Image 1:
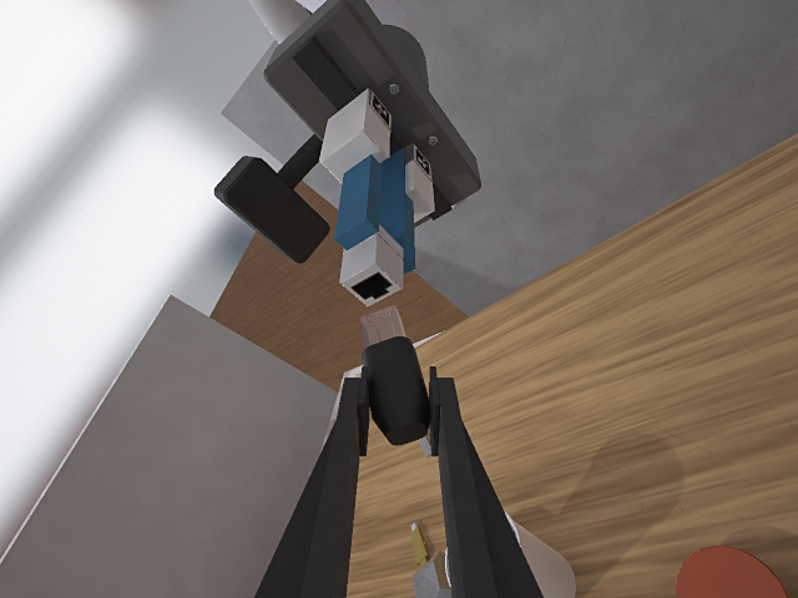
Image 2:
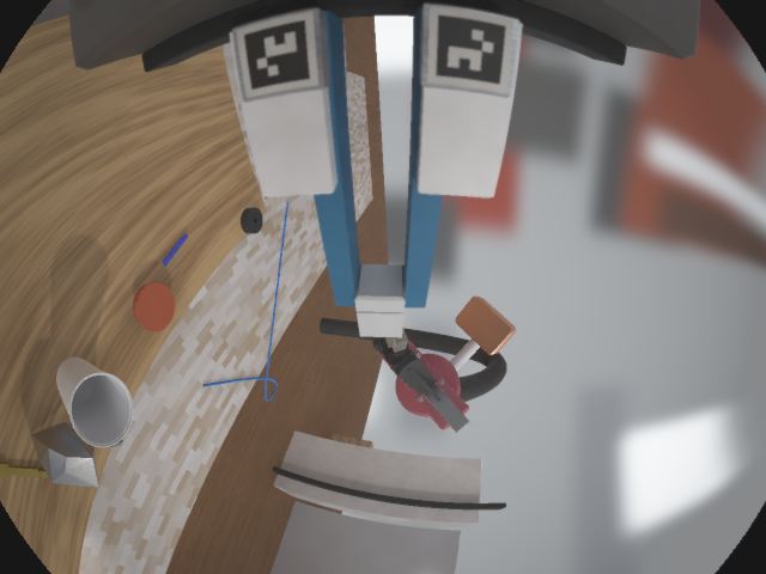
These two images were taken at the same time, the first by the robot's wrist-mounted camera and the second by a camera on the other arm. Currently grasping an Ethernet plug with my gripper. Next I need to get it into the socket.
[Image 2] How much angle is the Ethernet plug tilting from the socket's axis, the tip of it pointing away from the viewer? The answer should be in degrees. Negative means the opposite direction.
-11
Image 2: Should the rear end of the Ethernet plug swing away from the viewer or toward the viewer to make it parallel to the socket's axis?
Toward
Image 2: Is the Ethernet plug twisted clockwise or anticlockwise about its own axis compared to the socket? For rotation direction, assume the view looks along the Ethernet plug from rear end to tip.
Clockwise
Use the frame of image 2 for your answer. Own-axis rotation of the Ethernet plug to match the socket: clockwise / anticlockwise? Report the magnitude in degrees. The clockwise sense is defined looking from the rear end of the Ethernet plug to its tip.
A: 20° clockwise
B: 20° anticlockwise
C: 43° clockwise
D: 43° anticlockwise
B
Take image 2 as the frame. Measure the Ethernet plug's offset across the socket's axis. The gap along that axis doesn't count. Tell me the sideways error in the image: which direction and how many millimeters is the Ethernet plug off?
Right, 8 mm
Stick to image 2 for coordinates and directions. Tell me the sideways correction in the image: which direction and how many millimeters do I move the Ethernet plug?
Left, 8 mm
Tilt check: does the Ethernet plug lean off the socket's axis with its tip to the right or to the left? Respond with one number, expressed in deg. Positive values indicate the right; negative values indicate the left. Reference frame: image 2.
3
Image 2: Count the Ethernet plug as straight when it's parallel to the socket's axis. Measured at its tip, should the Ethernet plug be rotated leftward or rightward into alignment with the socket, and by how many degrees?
Leftward, 3°
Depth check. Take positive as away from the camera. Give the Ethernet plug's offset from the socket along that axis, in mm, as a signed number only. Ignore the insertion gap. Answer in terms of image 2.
+12
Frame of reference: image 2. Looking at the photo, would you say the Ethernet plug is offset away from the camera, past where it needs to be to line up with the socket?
Yes
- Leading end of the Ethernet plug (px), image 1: (380, 317)
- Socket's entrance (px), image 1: (371, 286)
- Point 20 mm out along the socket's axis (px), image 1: (369, 327)
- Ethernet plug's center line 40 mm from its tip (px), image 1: (405, 426)
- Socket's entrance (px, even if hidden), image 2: (381, 320)
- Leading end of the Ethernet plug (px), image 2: (398, 332)
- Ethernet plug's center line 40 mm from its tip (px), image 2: (393, 354)
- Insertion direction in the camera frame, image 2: [-0.01, -0.67, -0.74]
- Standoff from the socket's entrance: 27 mm
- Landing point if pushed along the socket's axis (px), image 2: (400, 299)
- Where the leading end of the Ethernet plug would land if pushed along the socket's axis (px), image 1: (382, 259)
